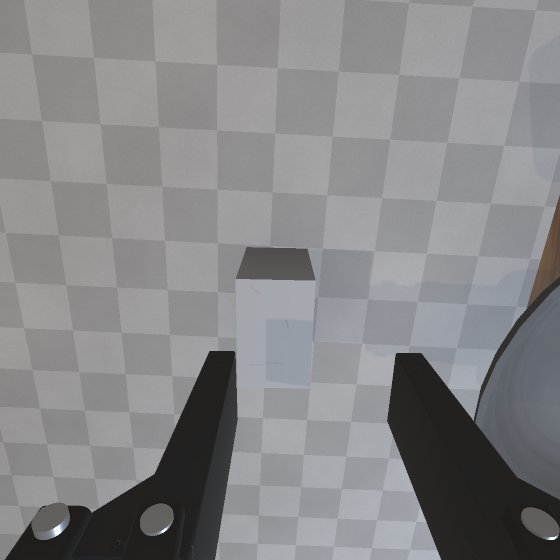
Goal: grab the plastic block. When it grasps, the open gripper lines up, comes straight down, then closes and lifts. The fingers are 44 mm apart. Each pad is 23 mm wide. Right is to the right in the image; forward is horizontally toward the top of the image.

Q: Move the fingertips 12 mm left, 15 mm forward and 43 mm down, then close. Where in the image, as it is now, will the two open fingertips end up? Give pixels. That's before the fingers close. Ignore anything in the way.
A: (217, 284) and (333, 285)

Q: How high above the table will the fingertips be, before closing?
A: 21 mm

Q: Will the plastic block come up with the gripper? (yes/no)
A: yes

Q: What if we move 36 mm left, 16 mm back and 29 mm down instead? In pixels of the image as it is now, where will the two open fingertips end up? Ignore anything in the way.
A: (149, 377) and (267, 378)

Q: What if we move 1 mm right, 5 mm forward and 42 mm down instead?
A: (251, 311) and (365, 312)
